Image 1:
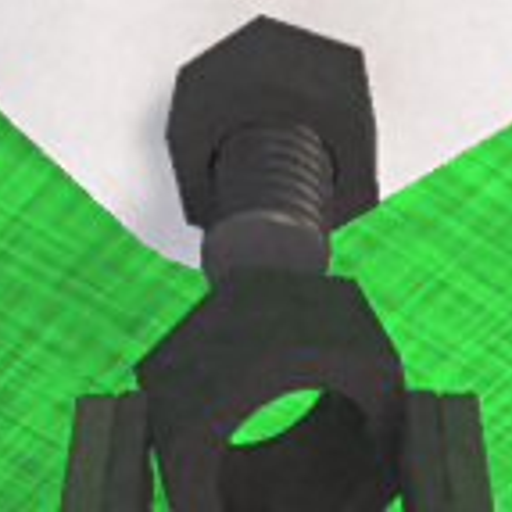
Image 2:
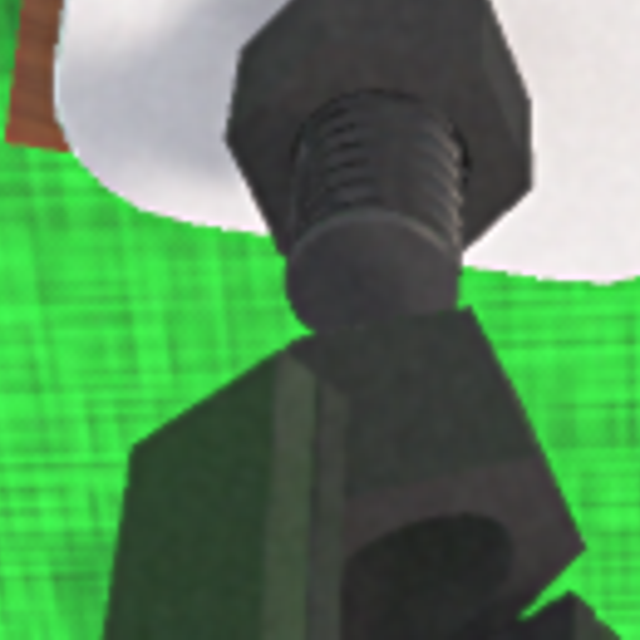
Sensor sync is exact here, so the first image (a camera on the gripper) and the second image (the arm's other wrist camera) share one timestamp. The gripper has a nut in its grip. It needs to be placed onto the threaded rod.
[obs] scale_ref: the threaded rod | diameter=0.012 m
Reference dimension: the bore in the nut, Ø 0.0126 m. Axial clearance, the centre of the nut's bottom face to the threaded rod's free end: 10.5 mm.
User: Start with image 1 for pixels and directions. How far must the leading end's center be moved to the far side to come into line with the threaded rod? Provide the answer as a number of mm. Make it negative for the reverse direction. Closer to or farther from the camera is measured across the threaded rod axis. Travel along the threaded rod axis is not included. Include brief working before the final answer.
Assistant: Image 1: leading end at (257, 374), threaded rod at (264, 265)
Image 2: leading end at (352, 430), threaded rod at (371, 288)
Let g be the gap along the axis, d the offset away from image 1's camera, and s the offset to the right in image 1
s ≈ 0.3 mm
In image 1 it looks 8.3 mm out along the axis: 0.72 g + 0.7 d = 8.3
In image 2 it looks -0.6 mm across the axis (right is positive): -0.77 d + 0.64 s = -0.6
Solving: g = 10.5 mm, d = 1.0 mm
Answer: -1.0

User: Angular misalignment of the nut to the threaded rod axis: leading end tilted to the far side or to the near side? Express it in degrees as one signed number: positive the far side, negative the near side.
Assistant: 12

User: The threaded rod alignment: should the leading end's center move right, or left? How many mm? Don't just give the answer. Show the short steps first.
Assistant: Leading end at (257, 374), threaded rod at (264, 265)
Gap along the axis ≈ 10.5 mm
Pushed straight on, it lands at (266, 274)
Its miss has a component of 3.0 px right
Scale that way ≈ 11.2 px/mm
Offset = 3.0 / 11.2 = 0.3 mm
Answer: left, 0.3 mm

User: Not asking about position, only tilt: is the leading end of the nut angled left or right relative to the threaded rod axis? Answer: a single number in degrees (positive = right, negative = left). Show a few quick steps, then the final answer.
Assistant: Leading end at (257, 374)
10 mm back along its center line: (295, 462)
If it were straight, that would be at (248, 486)
The difference has a component of 45.6 px right
At about 13.16 px/mm, that's 45.6 / 13.16 = 3.5 mm
Its rear end leans asin(3.5 / 10) = 20° that way, so its leading end points left
Answer: -20
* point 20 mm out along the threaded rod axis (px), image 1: (245, 470)
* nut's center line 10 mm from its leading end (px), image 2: (408, 587)
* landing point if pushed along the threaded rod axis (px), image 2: (361, 298)

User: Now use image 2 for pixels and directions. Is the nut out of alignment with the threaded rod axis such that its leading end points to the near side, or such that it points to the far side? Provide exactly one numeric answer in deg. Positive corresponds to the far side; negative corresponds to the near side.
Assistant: -9

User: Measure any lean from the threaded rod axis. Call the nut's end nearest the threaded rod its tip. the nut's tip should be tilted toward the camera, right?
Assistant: no
